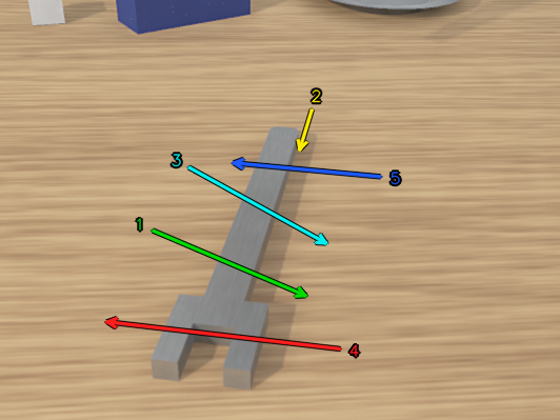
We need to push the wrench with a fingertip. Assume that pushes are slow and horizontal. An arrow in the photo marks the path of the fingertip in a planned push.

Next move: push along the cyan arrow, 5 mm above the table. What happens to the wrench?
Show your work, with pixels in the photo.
The push goes from (189, 167) to (325, 242).
In the photo, it goes mostly right.
The center of mass is at (249, 237).
The push's line passes above the center of mass.
Pushing right, above the center of mass, turns it clockwise.
Answer: It slides, and turns clockwise by about 35° (seen from above).
